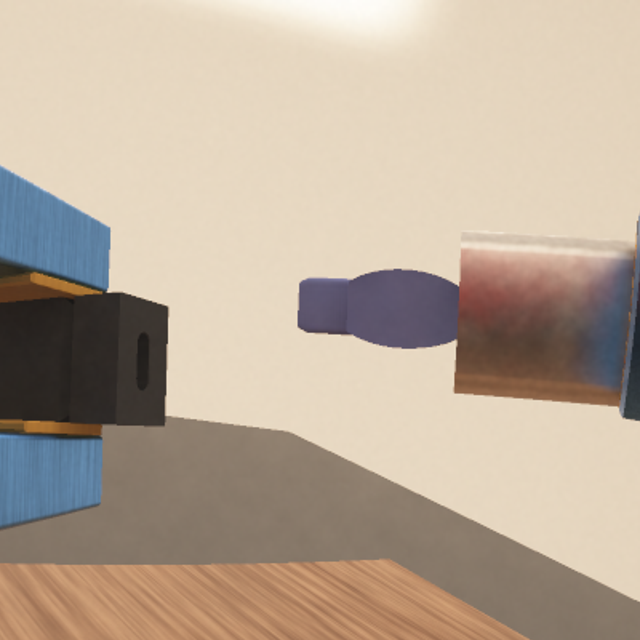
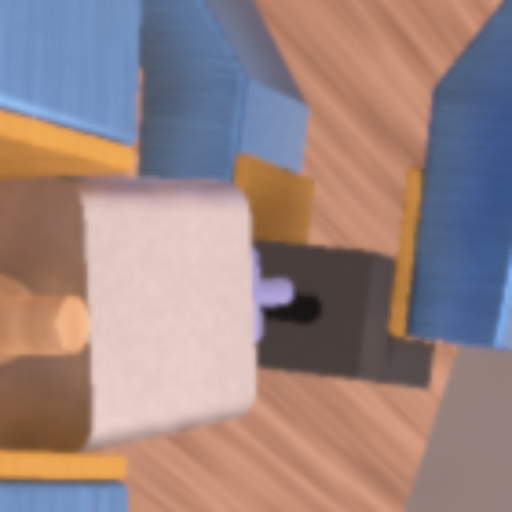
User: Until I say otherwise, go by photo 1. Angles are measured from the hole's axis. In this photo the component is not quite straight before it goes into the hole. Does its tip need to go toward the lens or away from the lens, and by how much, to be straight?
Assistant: Away from the lens, 7.5°

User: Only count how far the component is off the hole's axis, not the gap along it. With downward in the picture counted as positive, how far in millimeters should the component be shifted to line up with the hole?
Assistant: +6 mm

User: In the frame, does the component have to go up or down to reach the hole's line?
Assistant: It has to go down in the frame.

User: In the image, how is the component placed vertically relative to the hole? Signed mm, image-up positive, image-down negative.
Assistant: +6 mm

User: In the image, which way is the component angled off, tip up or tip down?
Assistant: Tip up

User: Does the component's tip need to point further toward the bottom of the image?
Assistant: Yes

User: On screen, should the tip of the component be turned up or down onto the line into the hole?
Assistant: down

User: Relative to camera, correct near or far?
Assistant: Near

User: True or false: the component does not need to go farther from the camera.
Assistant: True
